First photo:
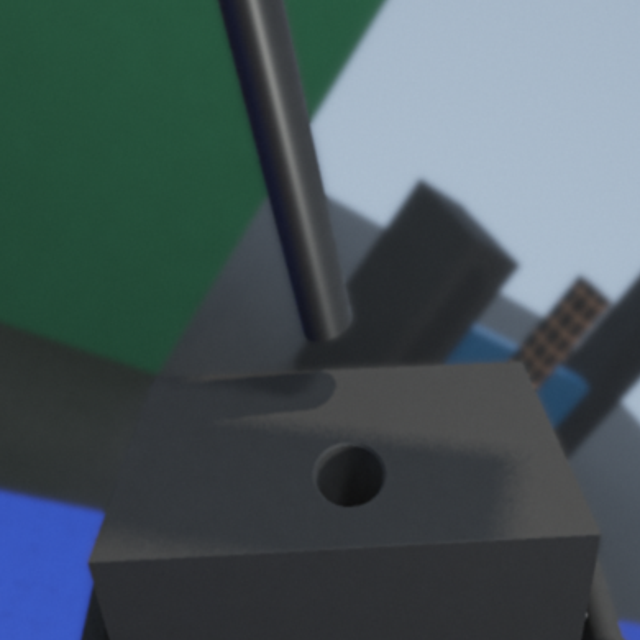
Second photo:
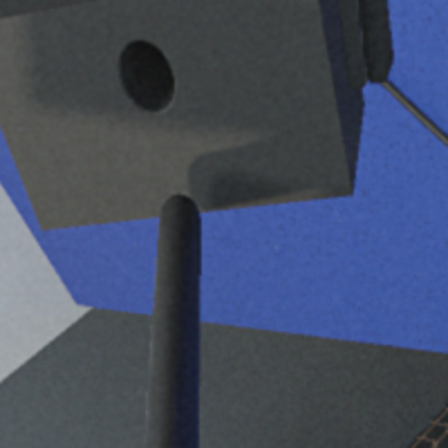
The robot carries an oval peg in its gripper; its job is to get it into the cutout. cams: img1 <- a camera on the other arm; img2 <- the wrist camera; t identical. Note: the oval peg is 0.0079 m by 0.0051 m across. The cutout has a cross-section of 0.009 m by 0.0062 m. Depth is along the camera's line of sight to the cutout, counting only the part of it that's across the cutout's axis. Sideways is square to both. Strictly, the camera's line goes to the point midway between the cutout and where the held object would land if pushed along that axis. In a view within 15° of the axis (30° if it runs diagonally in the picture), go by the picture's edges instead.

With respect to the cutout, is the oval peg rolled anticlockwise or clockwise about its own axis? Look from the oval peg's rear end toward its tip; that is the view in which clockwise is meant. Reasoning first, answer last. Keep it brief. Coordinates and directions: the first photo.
Across its tip, its midline runs from [305, 327] to [351, 322]
Matched to the cutout, that would run from [304, 329] to [352, 320]
So it's rolled about 13° clockwise
Final answer: Clockwise

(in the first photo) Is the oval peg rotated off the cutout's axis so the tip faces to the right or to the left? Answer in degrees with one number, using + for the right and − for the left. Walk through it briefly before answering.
Tip at [328, 324]
20 mm back along its center line: [281, 126]
If it were straight, that would be at [317, 124]
The difference has a component of 36.9 px to the left
At about 11.17 px/mm, that's 36.9 / 11.17 = 3.3 mm
Its rear end leans asin(3.3 / 20) = 9° that way, so its tip points to the right
Final answer: 9

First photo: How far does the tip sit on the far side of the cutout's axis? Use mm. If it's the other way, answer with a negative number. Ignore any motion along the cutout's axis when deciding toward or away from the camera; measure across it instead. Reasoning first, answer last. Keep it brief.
The first photo: tip at [328, 324], cutout at [349, 472]
The second photo: tip at [180, 222], cutout at [147, 77]
Let g be the gap along the axis, d the offset away from the first photo's camera, and s the offset to the right in the first photo
s ≈ -1.4 mm
In the first photo it looks 15.3 mm out along the axis: 0.78 g + 0.62 d + 0.01 s = 15.3
In the second photo it looks 10.9 mm across the axis (right is positive): 0.64 d - 0.77 s = 10.9
Solving: g = 7.4 mm, d = 15.3 mm
Final answer: 15.3

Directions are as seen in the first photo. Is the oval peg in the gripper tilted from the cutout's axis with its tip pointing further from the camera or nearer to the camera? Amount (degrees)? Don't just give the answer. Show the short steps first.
If it were straight, the oval peg would be seen about 63° from end-on
It's seen about 66° from end-on
Its rear end leans 66 - 63 = 3° further from the camera, so its tip points nearer to the camera
Final answer: Nearer, 3°
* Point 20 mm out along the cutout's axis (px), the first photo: [341, 268]
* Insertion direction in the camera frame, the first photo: [0.01, 0.85, 0.53]
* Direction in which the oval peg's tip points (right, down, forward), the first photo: [0.18, 0.85, 0.49]
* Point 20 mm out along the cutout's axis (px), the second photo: [104, 165]
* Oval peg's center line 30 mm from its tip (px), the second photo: [173, 397]
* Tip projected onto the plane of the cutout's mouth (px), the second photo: [191, 189]
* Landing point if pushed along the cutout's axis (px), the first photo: [331, 385]

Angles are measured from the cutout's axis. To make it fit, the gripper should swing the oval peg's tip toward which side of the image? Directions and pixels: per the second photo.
Right

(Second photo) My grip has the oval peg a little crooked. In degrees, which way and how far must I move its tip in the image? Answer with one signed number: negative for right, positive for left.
-9°
